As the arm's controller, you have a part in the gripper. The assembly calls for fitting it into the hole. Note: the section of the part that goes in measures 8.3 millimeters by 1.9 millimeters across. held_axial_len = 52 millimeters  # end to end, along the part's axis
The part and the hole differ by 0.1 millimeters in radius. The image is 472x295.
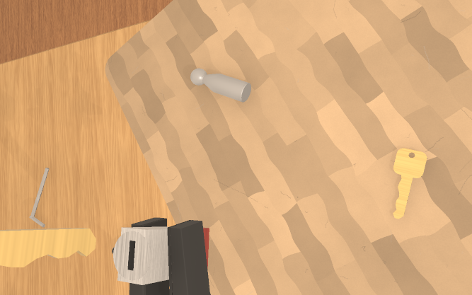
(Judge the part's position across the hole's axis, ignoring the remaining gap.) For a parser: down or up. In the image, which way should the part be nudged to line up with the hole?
down
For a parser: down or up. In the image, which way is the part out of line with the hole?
up
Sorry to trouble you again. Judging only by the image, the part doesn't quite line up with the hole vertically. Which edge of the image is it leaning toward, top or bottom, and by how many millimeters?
Top, 4.2 mm
